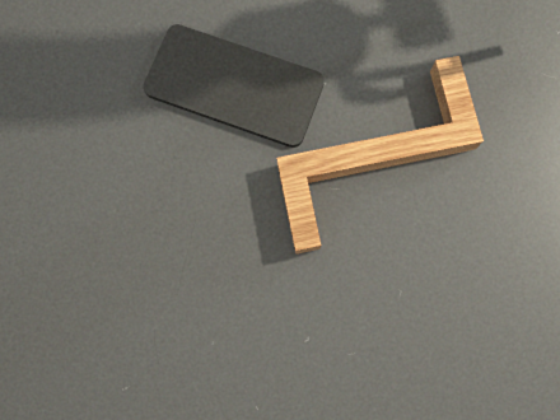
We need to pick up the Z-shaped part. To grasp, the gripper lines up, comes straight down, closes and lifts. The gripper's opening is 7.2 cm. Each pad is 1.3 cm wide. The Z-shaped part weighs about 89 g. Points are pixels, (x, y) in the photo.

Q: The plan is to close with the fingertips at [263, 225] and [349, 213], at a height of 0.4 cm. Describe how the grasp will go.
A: It's held firmly, and lifts cleanly.
